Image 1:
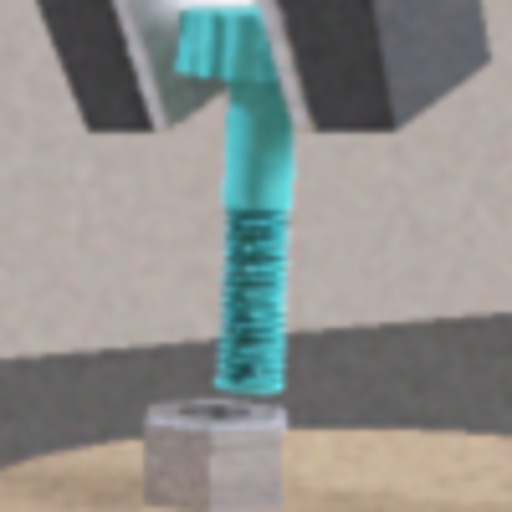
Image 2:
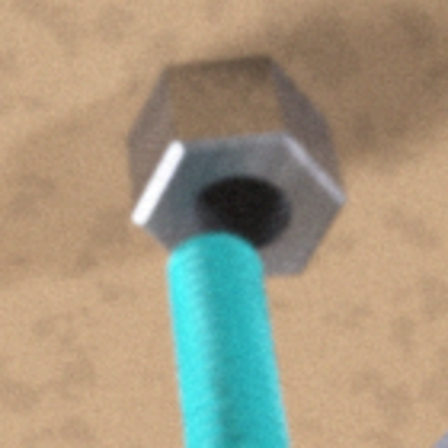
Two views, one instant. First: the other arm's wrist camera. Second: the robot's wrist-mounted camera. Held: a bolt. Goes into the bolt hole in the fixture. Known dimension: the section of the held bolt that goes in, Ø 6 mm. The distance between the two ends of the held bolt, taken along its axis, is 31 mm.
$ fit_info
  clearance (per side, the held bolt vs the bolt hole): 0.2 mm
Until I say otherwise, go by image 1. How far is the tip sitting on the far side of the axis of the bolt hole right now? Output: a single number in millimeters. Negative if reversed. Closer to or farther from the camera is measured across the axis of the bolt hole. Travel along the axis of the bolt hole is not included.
+0.6
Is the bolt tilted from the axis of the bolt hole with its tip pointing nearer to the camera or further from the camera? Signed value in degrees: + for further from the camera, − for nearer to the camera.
+0.6
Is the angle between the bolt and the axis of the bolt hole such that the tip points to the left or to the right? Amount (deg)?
Left, 1.1 degrees
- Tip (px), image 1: (249, 386)
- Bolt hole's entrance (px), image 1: (214, 411)
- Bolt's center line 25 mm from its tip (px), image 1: (262, 86)
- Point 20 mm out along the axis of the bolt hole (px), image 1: (219, 174)
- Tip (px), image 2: (214, 267)
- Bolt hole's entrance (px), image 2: (241, 213)
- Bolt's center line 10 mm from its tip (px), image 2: (231, 400)
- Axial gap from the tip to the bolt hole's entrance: 2.2 mm
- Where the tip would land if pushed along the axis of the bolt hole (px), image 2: (210, 241)
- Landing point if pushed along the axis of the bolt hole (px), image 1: (248, 411)
